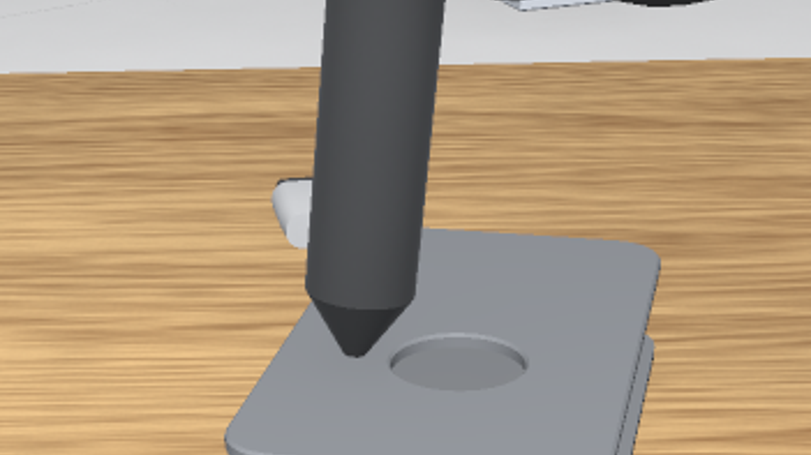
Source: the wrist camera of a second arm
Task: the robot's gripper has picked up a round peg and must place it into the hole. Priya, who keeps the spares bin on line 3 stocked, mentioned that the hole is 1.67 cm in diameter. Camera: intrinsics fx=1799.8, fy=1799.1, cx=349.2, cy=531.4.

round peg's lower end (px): (354, 353)
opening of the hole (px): (458, 361)
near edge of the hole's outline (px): (459, 389)
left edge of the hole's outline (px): (390, 361)
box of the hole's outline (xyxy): [390, 334, 526, 389]
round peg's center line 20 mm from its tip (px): (368, 196)
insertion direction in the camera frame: [0.02, 0.87, 0.49]
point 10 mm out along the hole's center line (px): (459, 284)
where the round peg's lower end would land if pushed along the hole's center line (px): (354, 355)
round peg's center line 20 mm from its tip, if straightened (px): (352, 198)

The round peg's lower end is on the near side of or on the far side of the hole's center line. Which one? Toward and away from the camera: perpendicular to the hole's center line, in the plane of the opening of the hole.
far side

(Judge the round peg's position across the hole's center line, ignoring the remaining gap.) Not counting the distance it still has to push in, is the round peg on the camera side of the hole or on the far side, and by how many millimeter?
On the far side, 2 mm.

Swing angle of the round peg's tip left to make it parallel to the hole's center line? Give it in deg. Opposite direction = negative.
-5

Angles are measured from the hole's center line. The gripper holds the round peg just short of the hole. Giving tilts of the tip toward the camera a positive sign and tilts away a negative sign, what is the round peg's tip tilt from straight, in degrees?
+3°

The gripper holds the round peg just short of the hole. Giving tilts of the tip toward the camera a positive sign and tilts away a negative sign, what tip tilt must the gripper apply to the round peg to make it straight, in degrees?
-3°
